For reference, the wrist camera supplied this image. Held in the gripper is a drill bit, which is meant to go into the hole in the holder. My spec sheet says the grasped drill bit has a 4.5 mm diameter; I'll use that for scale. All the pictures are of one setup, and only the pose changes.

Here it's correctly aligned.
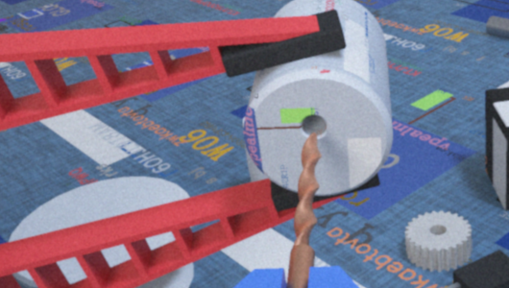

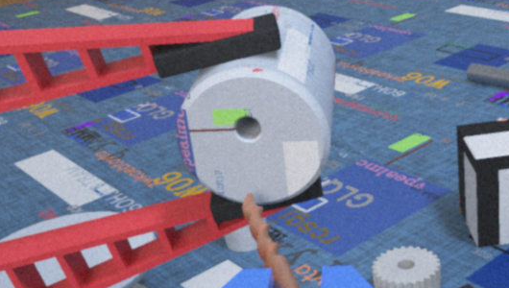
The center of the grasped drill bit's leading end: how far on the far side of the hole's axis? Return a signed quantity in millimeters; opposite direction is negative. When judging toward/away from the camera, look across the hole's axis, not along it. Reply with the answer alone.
+16.0
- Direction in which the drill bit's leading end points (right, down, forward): [-0.29, -0.27, 0.92]

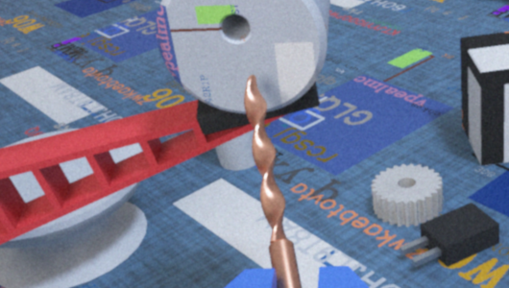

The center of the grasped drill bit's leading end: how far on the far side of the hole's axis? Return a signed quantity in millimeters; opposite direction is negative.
+7.9
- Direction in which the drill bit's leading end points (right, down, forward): [-0.22, -0.83, 0.52]

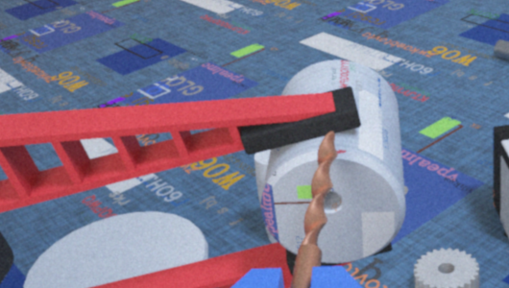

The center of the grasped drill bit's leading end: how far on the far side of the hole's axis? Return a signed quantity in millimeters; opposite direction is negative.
-17.8
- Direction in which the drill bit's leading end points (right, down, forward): [0.05, -0.58, 0.81]

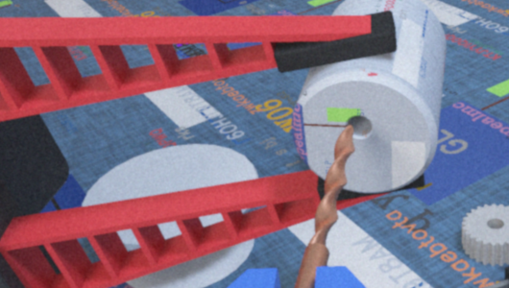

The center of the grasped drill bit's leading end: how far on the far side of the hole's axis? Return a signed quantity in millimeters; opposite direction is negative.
-3.3
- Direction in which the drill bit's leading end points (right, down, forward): [0.12, -0.61, 0.79]

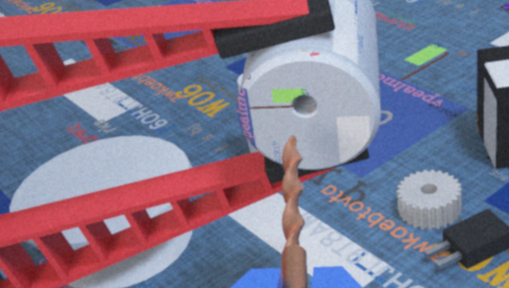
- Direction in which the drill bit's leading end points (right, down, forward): [-0.10, -0.56, 0.82]

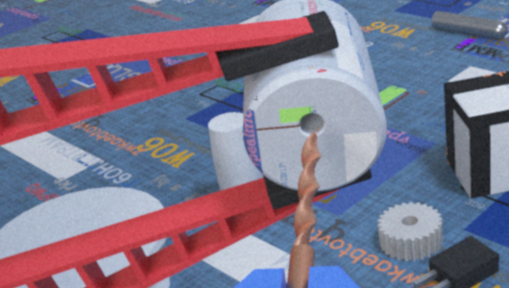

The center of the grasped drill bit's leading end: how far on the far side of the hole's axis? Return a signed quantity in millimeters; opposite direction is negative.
-2.9
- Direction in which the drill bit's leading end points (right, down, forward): [-0.02, -0.57, 0.82]

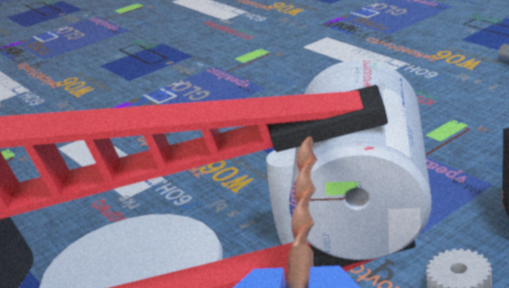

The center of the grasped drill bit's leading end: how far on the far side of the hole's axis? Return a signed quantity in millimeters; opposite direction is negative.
-16.3
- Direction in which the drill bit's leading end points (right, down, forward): [-0.04, -0.55, 0.83]
